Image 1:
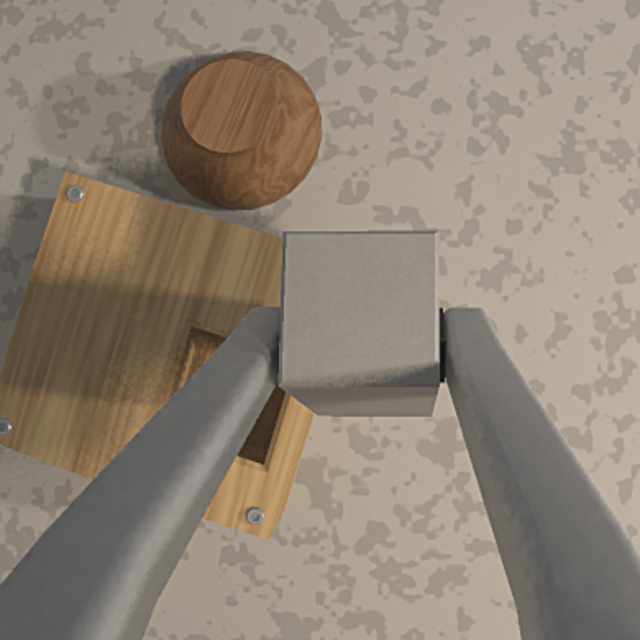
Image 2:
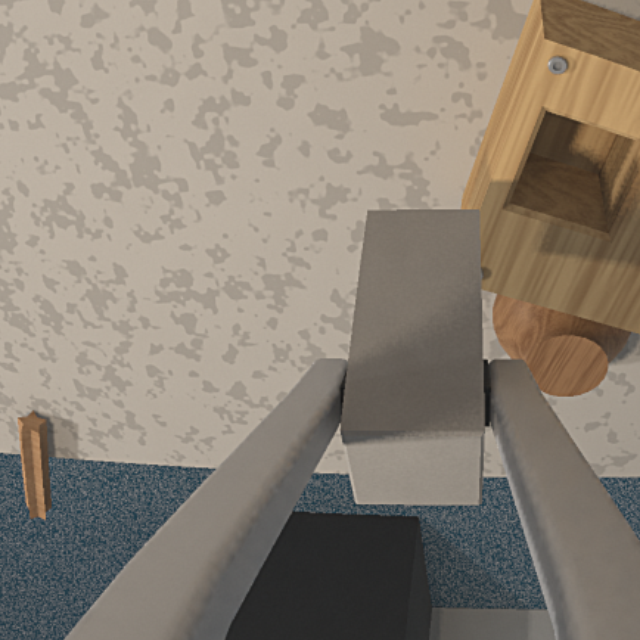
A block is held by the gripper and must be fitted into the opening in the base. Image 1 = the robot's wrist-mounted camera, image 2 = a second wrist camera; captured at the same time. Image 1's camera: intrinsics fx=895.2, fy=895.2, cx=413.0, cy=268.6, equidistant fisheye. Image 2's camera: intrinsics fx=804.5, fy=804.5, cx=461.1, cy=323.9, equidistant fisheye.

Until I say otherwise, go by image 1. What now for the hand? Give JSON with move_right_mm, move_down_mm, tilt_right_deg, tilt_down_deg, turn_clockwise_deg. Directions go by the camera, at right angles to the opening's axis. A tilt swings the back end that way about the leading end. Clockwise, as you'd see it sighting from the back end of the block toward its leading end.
{"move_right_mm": -40.8, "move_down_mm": 9.8, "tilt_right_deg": 3, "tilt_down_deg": 7, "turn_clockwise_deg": 17}

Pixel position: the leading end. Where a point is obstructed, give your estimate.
(375, 361)

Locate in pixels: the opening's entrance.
(226, 395)

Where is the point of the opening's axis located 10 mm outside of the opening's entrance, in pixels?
(220, 396)

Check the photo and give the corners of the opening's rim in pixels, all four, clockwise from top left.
(190, 325), (295, 359), (263, 465), (158, 431)

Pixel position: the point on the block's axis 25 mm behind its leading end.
(370, 345)

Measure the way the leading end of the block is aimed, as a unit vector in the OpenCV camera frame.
[0.00, 0.24, 0.97]

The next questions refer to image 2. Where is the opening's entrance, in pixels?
(579, 177)

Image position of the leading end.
(425, 249)

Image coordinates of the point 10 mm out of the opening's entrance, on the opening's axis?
(581, 195)

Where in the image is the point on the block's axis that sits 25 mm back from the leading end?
(421, 319)

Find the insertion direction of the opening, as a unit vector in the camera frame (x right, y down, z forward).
[0.06, -0.64, 0.77]

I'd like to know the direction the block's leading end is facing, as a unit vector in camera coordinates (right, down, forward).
[0.00, -0.73, 0.68]

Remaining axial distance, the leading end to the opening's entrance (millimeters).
23.6 mm

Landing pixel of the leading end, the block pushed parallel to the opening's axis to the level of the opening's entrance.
(432, 202)

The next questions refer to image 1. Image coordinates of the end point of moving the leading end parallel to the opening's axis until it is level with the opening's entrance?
(374, 361)

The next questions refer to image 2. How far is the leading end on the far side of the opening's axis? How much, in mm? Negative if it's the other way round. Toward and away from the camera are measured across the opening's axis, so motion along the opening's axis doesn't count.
9.3

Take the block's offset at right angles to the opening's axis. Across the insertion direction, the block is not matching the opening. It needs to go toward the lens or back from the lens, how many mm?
Toward the lens, 9.3 mm.
